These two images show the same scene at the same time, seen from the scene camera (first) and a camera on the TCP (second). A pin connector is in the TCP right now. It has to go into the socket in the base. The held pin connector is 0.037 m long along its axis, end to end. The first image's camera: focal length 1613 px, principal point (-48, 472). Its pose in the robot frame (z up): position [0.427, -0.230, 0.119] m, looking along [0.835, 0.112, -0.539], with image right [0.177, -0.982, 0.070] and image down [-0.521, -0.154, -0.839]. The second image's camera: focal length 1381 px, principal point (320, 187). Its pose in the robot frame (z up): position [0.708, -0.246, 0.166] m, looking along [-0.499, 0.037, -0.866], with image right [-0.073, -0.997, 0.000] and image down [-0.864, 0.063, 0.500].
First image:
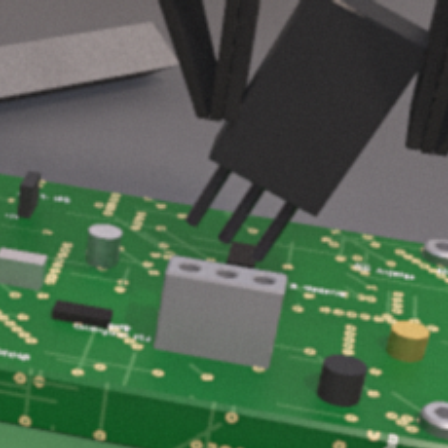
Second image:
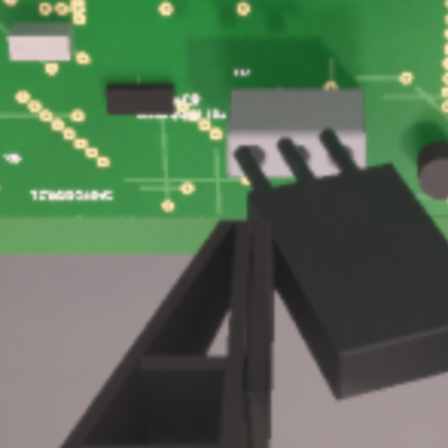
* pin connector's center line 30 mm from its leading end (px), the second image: (389, 310)

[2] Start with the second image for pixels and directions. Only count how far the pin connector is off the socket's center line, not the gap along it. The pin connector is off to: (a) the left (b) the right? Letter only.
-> a

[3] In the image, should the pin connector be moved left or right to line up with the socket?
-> Right
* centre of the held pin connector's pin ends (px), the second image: (284, 144)
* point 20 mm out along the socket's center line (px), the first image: (251, 132)
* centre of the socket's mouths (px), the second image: (296, 156)
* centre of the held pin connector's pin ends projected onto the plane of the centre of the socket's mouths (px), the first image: (220, 261)
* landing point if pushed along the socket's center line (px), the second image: (285, 131)
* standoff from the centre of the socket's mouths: 3 mm

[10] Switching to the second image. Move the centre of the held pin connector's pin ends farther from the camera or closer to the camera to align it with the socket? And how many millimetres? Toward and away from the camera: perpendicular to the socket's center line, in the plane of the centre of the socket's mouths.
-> farther, 3 mm
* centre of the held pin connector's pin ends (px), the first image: (224, 239)
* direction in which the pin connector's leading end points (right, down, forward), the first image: [-0.38, 0.65, 0.65]

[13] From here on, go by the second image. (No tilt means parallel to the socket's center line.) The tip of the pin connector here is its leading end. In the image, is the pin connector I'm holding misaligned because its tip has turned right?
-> No

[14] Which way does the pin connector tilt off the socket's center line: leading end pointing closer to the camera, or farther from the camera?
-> closer

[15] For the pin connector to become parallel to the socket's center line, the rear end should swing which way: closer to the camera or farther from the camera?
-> closer
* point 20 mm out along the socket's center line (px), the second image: (293, 248)
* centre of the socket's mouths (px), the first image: (226, 272)

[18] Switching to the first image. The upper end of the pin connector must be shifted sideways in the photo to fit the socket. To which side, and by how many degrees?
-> Left, 21°
